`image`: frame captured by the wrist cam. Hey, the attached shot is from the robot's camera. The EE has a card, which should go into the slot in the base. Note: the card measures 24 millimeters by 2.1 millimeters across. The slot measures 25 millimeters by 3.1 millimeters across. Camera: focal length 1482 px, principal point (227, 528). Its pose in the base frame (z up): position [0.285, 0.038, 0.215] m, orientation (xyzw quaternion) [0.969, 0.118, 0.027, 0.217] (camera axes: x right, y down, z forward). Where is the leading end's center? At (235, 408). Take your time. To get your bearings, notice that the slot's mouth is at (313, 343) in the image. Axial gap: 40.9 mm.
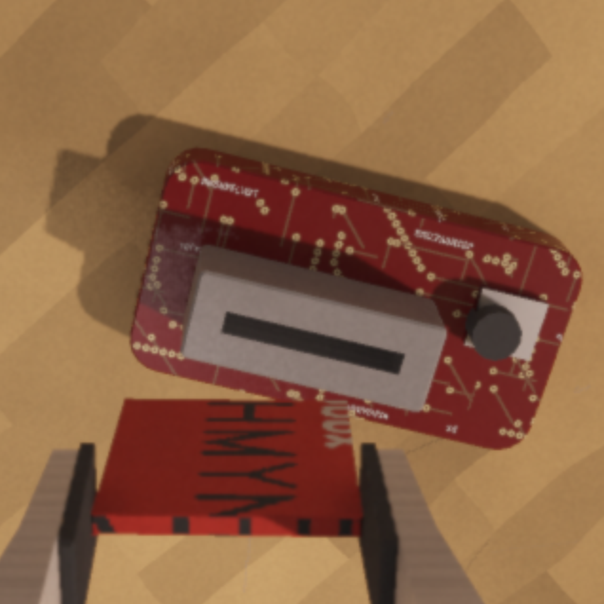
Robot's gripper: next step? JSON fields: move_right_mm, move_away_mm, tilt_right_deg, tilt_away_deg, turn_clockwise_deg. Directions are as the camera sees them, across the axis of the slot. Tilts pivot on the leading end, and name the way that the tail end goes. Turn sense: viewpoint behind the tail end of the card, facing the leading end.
{"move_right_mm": 10.1, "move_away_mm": 7.3, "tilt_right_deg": 2, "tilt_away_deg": 2, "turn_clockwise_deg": 14}
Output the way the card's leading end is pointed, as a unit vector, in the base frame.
[0.04, -0.02, -1.00]
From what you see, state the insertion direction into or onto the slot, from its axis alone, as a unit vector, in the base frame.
[0.00, 0.00, -1.00]
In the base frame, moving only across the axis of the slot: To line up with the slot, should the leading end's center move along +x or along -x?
+x
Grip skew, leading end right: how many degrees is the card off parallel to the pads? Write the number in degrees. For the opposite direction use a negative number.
2
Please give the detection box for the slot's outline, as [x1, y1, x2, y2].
[220, 311, 405, 375]
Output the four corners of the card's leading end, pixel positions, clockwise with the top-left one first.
(124, 397), (346, 399), (346, 418), (125, 416)
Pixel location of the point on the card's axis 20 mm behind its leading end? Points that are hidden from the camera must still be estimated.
(230, 476)
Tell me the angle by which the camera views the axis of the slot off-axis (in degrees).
18
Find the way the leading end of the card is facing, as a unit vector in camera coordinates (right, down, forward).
[0.03, -0.40, 0.92]
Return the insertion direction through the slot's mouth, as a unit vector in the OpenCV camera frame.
[0.00, -0.43, 0.90]
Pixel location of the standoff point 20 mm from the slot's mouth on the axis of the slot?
(322, 394)
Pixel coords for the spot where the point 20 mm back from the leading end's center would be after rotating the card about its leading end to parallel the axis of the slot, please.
(236, 481)
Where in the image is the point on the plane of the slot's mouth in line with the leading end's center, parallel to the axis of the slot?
(233, 299)
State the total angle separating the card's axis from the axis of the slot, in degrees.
2
